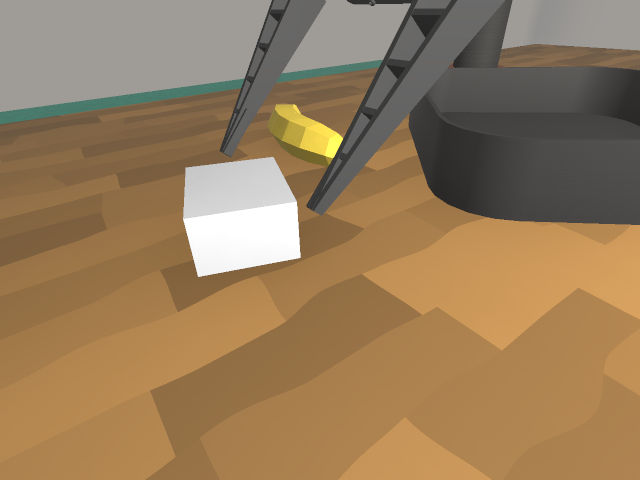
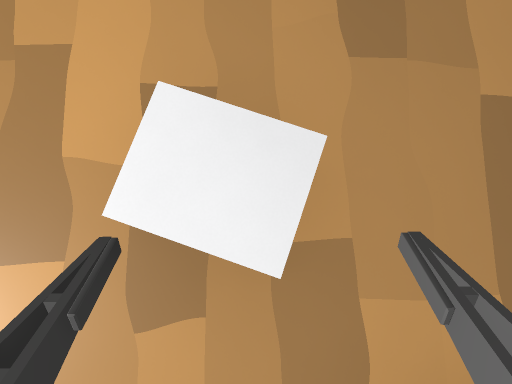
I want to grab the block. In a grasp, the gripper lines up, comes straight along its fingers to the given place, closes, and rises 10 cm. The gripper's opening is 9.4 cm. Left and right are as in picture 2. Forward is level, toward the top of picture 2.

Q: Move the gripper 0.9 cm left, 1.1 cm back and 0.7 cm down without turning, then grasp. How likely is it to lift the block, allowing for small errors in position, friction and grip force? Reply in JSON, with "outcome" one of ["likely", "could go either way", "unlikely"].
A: {"outcome": "unlikely"}

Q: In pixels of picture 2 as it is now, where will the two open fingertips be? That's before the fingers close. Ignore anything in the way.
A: [100, 275] and [367, 270]

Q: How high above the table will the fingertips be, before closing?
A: 1.6 cm

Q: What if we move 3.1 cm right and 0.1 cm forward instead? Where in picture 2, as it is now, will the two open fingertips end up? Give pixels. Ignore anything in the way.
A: [212, 240] and [491, 235]
